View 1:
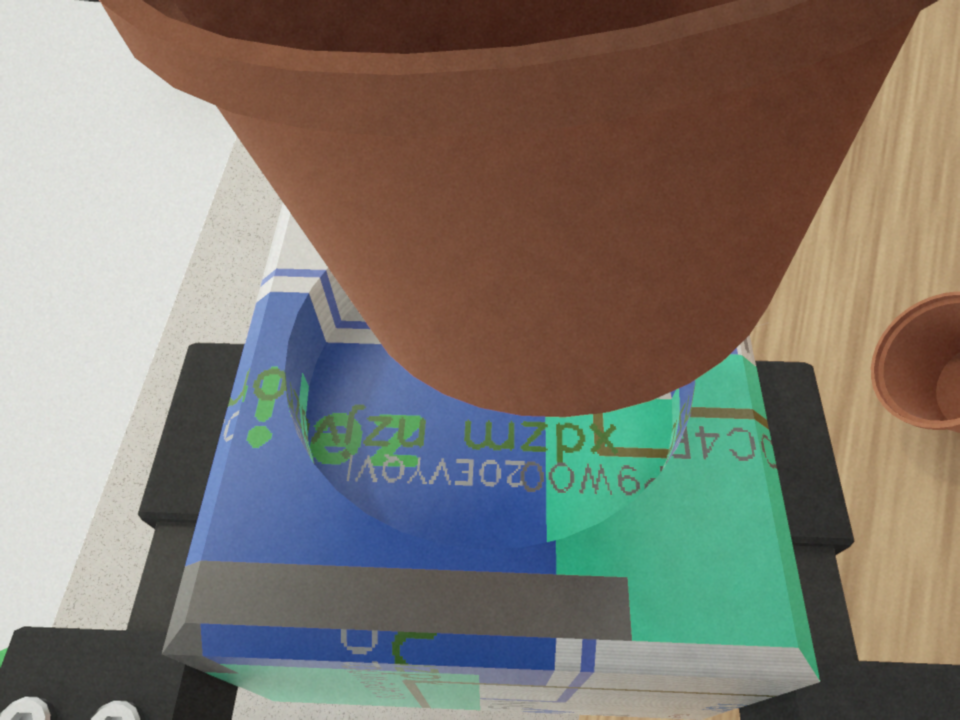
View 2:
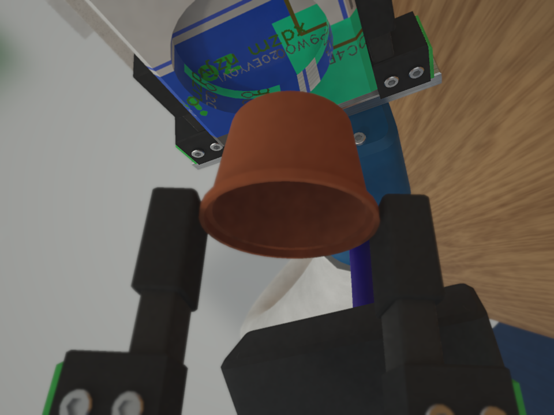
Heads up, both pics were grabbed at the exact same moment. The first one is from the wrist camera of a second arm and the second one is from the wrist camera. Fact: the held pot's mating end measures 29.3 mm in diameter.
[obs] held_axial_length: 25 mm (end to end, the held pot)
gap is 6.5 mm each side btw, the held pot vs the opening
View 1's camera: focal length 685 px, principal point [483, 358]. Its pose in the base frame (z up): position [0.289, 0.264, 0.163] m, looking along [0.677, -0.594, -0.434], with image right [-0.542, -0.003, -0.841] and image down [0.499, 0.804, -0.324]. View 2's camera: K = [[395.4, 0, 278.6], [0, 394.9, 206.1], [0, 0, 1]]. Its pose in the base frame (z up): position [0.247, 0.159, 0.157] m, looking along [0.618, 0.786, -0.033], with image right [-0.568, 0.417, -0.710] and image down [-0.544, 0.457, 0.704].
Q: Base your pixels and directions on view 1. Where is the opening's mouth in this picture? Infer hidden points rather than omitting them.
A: [489, 347]
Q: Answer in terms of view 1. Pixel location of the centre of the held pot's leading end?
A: [559, 239]
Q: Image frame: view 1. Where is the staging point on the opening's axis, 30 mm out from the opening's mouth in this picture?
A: [493, 104]
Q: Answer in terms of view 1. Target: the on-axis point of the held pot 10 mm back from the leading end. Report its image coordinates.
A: [549, 116]
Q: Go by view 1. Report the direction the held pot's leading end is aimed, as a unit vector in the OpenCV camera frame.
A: [0.15, 0.58, 0.80]
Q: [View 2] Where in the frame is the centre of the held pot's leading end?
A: [291, 135]
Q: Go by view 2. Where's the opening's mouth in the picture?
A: [253, 58]
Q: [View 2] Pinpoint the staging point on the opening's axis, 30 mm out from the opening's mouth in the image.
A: [265, 150]
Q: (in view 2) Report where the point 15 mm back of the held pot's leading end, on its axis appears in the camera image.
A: [289, 187]
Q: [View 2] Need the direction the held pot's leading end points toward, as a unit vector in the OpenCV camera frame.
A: [0.04, -0.88, 0.48]
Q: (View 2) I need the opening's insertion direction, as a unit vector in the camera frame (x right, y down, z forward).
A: [-0.12, -0.87, 0.48]
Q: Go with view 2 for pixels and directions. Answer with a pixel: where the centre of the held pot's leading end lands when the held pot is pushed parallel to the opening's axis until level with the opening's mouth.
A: [279, 67]
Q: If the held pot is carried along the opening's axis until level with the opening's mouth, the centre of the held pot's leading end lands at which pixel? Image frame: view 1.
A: [537, 399]
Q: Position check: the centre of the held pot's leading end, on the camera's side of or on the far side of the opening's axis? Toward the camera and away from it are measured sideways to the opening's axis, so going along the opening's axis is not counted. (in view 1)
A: camera's side
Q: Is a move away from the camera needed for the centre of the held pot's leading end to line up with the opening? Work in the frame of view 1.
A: yes
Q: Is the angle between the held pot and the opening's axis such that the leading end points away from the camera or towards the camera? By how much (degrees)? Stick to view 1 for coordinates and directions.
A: 3° towards
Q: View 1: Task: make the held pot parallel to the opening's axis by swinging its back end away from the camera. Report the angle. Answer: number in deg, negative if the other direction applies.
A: -3
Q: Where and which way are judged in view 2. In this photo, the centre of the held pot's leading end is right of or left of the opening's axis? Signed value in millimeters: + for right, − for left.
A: 6
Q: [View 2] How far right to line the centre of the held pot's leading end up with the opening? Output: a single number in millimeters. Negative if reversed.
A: -6
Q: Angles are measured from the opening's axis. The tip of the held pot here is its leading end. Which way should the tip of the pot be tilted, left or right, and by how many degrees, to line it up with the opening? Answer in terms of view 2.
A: Left, 9 degrees
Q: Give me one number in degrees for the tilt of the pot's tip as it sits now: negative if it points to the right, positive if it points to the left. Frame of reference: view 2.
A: -9°
